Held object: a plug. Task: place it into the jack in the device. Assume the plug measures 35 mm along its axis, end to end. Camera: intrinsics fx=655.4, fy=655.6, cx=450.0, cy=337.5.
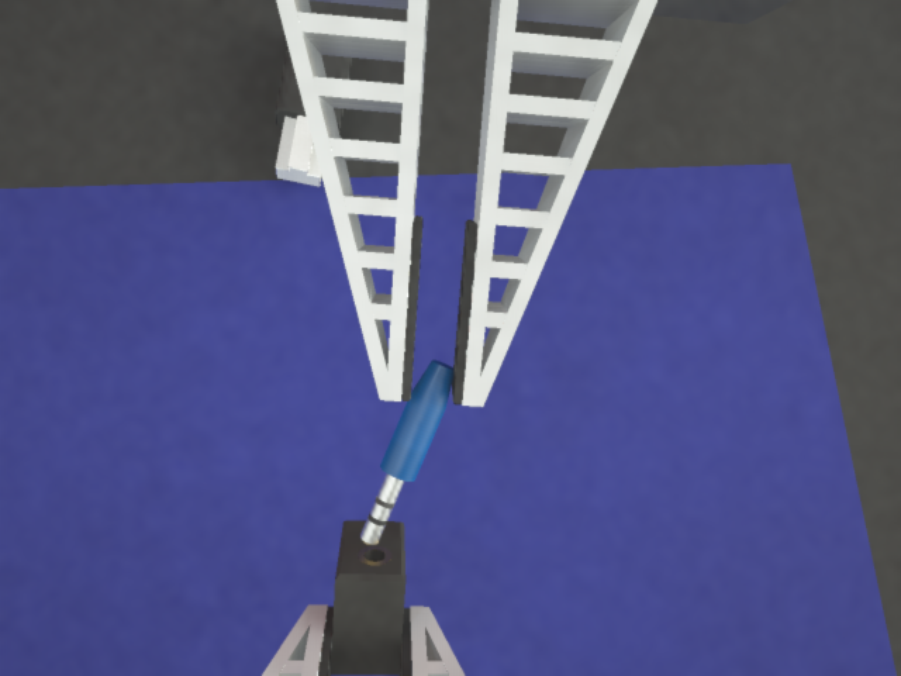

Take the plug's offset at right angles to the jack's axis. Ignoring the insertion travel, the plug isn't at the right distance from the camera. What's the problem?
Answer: It's too far from the camera.
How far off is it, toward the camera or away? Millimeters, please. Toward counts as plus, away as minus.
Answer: -0.9 mm
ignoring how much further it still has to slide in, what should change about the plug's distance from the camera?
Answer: make it closer
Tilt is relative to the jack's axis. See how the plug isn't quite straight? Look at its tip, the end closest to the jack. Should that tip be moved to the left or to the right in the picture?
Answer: Right
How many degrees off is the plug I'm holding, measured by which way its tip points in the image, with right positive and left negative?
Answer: -19°
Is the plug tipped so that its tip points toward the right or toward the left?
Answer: Its tip points toward the left.
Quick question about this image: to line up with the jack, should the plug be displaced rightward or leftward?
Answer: It should be displaced rightward.
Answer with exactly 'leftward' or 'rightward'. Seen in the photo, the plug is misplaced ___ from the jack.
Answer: leftward
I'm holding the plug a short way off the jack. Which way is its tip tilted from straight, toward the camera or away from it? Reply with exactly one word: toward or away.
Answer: toward
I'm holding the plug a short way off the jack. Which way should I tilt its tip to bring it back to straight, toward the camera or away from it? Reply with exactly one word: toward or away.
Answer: away
